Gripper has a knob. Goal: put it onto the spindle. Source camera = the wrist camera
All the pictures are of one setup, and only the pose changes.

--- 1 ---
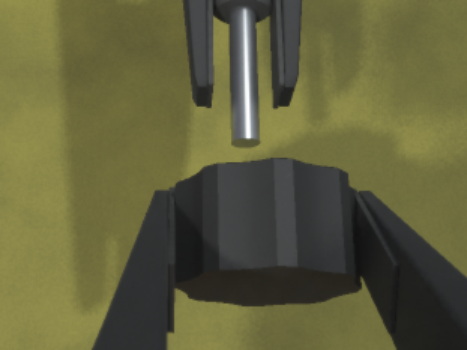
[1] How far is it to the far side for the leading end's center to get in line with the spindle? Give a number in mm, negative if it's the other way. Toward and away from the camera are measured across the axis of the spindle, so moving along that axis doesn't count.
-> -1.4

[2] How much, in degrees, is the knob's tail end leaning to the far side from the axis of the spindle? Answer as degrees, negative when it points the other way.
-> 0

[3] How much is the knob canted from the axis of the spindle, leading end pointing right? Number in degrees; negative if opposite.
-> 0

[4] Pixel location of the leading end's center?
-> (264, 187)

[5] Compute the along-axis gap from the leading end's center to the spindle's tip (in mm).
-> 8.0 mm

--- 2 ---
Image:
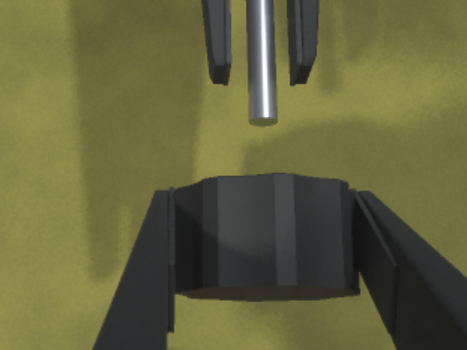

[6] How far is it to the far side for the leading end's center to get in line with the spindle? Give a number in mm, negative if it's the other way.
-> -1.7

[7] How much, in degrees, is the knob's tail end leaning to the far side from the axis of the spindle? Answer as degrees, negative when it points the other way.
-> 4

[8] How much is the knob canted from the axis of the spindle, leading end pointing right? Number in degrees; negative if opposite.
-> 0

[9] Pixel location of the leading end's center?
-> (264, 191)

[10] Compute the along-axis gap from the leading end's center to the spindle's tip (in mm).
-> 12.3 mm

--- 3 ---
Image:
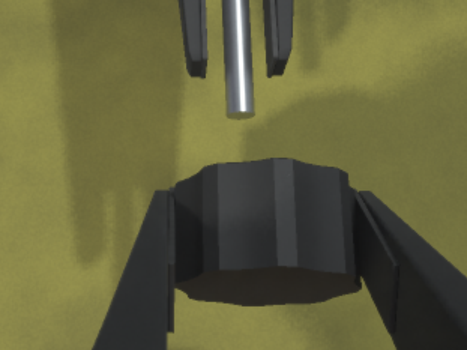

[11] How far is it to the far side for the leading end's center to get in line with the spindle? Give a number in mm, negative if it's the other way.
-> -0.8

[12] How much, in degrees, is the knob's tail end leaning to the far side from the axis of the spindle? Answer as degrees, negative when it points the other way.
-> -6

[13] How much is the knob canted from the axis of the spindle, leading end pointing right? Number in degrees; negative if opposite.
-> 1

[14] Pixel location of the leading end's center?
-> (264, 187)

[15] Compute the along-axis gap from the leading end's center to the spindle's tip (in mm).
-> 13.2 mm

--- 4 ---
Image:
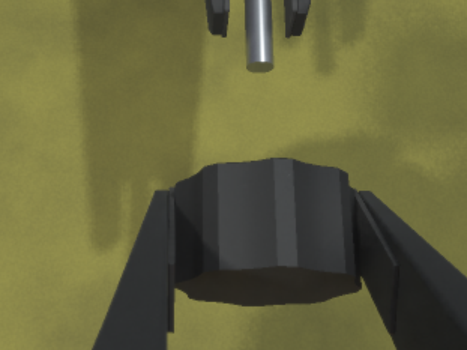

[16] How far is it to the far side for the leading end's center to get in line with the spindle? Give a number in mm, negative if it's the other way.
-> 0.0

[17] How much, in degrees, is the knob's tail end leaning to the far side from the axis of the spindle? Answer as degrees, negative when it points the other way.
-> 0

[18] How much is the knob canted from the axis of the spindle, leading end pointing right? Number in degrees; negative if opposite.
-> 0

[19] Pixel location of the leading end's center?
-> (264, 187)

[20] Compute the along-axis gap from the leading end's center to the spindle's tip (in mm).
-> 23.5 mm

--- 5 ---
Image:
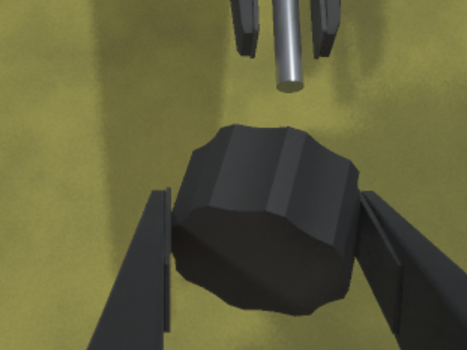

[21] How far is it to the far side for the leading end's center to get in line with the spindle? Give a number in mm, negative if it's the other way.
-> -0.1

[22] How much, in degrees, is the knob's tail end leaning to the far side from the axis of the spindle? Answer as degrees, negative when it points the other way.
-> -17

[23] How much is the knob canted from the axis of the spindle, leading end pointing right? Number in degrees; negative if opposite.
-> 14

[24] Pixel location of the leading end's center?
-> (276, 181)

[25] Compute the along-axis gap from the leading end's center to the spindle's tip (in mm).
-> 18.7 mm

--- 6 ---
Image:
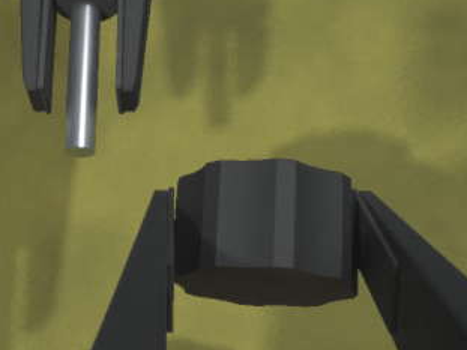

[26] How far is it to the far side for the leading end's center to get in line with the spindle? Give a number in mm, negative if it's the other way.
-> -14.6

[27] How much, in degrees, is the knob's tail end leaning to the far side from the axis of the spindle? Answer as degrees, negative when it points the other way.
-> 0

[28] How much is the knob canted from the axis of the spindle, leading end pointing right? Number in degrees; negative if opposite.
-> 4

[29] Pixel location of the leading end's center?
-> (267, 187)

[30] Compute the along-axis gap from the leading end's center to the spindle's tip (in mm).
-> 1.2 mm
